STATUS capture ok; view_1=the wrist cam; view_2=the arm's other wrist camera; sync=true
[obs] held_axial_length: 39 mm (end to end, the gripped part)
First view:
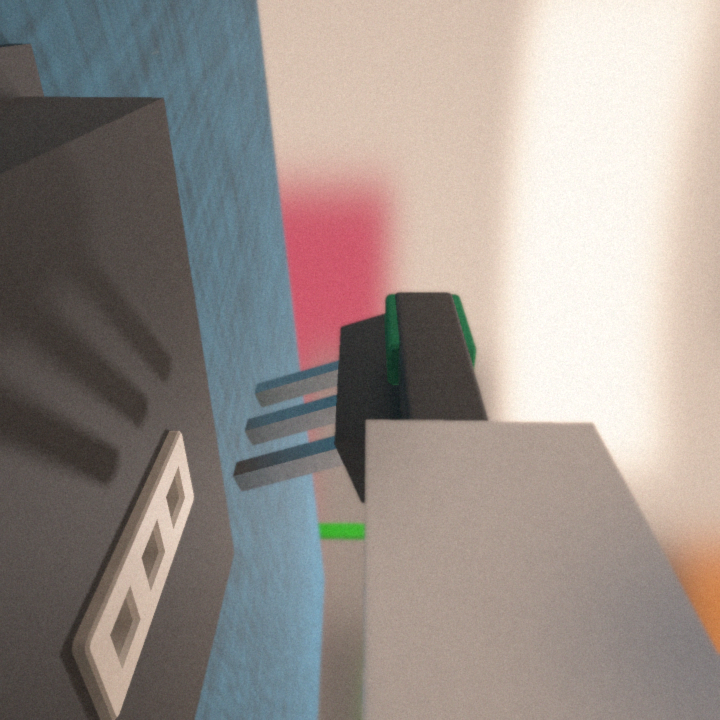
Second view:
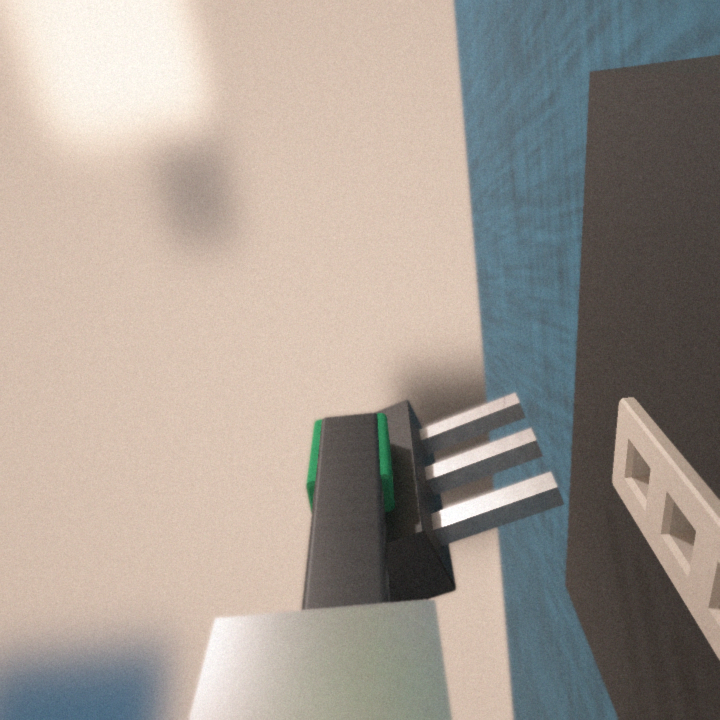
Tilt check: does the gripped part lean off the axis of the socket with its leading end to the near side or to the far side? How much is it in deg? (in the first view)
13° to the far side

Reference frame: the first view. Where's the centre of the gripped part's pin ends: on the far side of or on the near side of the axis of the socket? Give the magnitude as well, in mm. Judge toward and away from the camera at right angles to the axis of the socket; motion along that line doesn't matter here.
16.9 mm to the far side

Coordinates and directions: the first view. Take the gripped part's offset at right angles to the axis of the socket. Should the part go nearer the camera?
Yes

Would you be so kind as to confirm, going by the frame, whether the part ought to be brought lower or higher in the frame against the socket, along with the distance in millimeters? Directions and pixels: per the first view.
Lower, 20.0 mm

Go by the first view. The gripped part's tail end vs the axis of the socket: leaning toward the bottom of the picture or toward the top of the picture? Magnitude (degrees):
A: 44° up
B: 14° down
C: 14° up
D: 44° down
C

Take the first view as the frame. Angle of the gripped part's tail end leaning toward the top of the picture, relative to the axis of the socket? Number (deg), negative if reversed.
14
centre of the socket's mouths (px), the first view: [154, 554]
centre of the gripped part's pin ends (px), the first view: [250, 432]
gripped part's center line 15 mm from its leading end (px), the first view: [325, 411]
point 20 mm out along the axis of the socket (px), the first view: [286, 555]
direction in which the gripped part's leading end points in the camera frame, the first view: [-0.95, 0.27, 0.16]
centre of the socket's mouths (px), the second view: [677, 533]
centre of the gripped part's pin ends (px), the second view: [537, 441]
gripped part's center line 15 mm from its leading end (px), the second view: [453, 472]
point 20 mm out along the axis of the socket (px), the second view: [516, 547]
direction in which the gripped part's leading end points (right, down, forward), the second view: [0.90, -0.38, -0.20]
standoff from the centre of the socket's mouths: 10.4 mm
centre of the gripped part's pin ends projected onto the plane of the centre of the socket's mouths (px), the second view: [599, 435]
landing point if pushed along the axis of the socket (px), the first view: [194, 431]
